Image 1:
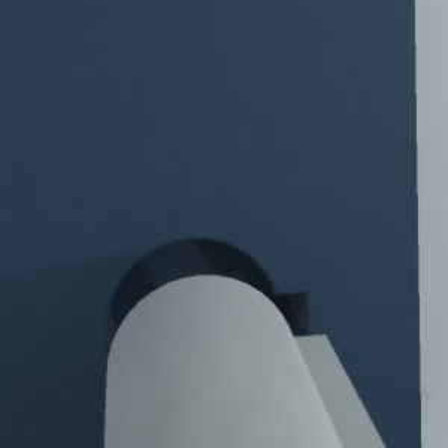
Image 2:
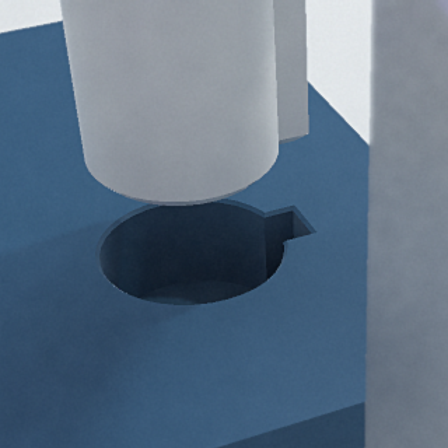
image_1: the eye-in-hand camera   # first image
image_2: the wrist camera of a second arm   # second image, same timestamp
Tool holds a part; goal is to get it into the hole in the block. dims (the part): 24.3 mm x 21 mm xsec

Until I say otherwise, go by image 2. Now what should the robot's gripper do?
It's lined up and straight, so guide it straight in.
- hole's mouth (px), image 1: [194, 325]
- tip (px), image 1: [202, 364]
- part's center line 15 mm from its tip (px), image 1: [215, 431]
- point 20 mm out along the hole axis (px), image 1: [209, 401]
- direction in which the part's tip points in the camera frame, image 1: [-0.14, -0.05, 0.99]
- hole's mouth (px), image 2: [191, 248]
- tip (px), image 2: [183, 159]
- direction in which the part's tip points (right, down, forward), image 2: [-0.01, 0.69, 0.72]
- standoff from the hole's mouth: 11 mm
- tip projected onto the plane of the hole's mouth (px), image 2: [191, 247]
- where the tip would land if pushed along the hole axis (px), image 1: [194, 324]
